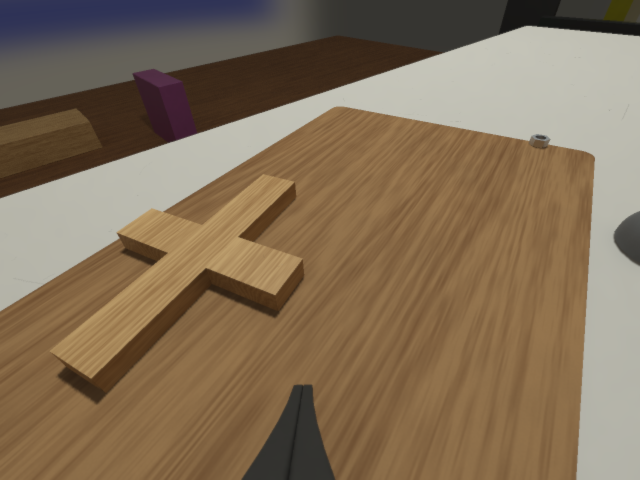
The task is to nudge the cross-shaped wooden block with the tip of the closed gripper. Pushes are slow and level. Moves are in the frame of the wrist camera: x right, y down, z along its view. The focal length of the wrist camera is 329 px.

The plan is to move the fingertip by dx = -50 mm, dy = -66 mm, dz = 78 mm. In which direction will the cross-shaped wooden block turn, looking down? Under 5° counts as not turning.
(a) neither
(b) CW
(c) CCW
c

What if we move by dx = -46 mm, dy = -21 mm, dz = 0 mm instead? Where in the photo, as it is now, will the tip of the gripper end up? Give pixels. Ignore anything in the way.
(184, 336)

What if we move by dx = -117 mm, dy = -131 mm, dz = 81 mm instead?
(125, 125)

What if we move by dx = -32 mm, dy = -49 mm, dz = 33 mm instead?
(241, 258)

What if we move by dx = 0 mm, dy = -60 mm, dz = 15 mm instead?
(305, 236)
